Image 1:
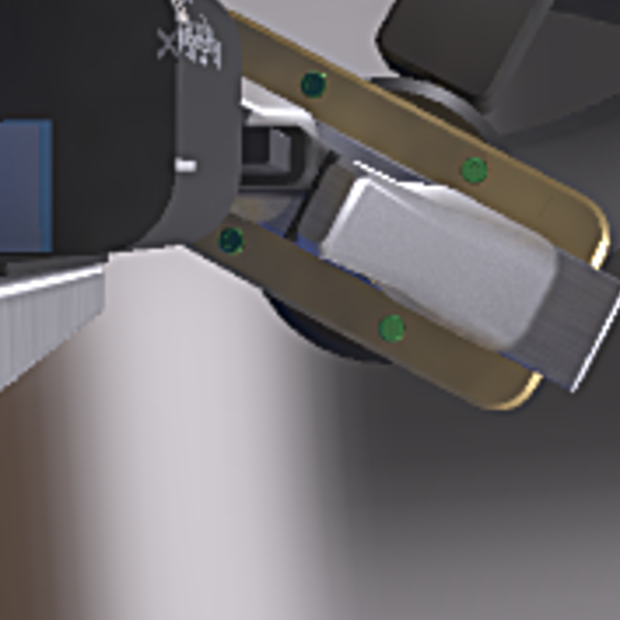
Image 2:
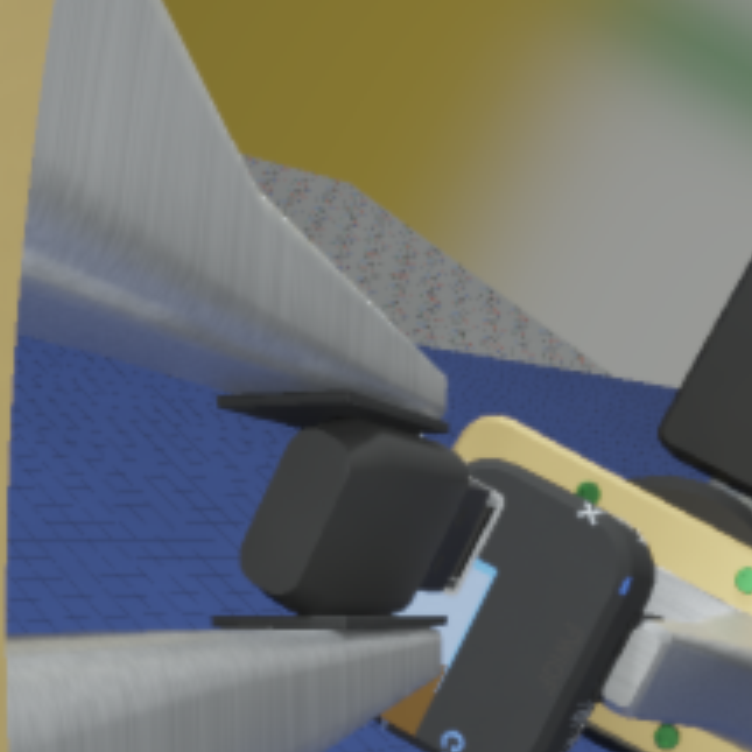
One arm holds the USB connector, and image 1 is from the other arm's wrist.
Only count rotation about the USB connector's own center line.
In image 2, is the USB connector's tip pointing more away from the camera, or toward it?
away
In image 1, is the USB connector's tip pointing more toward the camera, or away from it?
toward
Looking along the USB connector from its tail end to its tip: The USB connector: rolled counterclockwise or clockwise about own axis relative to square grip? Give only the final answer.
clockwise
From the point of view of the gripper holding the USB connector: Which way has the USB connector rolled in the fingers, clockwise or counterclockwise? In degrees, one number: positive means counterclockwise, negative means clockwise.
-27.6
